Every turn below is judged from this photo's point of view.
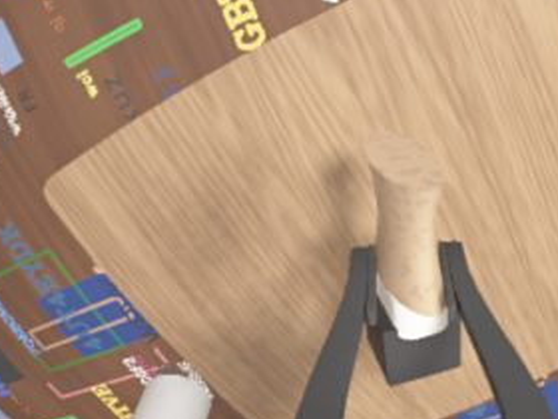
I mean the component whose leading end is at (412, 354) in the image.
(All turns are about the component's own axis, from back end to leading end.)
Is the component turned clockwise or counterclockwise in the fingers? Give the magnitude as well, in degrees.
counterclockwise, 17°
